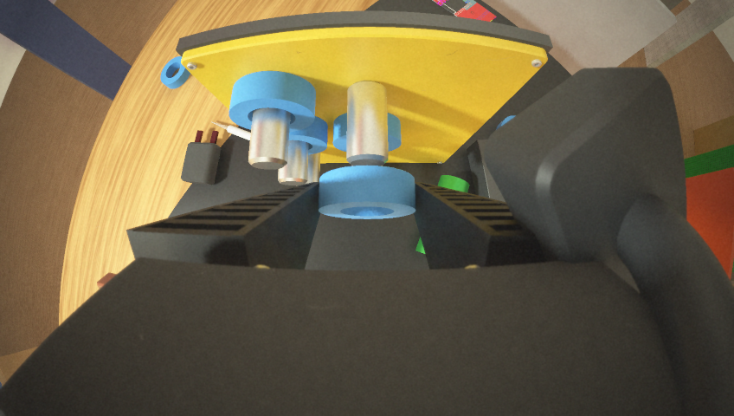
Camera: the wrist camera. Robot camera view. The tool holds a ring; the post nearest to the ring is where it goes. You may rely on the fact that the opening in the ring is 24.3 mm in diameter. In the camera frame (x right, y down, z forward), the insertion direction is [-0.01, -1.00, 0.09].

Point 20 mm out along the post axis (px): [367, 207]
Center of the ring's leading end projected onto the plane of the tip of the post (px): [367, 164]
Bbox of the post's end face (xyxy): [350, 159, 384, 167]
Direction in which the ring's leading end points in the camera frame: [0.00, -0.98, 0.19]
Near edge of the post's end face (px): [367, 159]
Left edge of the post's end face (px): [350, 163]
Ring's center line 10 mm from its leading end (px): [367, 202]
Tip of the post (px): [367, 163]
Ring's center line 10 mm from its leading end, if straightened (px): [367, 202]
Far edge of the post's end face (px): [367, 167]

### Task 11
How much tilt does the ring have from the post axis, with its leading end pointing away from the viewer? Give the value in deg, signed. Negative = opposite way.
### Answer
5
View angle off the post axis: 76°
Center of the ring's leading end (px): [367, 180]
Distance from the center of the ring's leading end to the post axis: 2 mm
